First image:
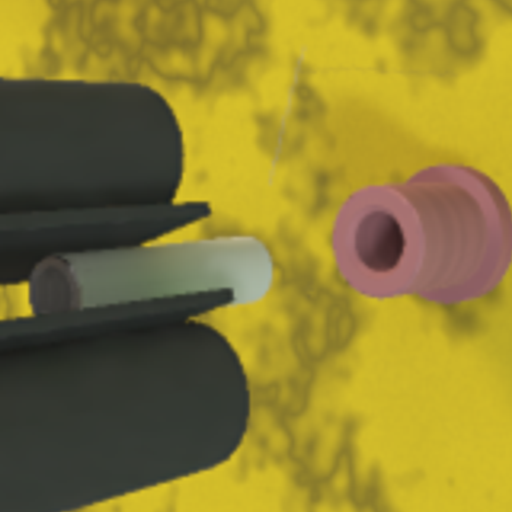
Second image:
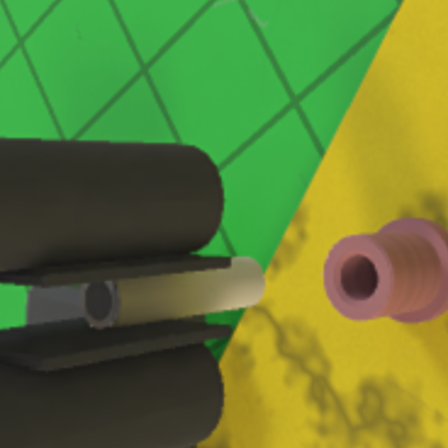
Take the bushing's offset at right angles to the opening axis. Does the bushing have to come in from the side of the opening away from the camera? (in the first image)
No

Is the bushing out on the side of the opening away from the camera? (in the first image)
No

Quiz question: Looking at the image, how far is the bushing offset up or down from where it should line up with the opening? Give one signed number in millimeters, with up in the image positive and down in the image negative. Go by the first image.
-1.2 mm

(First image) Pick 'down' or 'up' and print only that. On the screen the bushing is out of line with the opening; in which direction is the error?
down
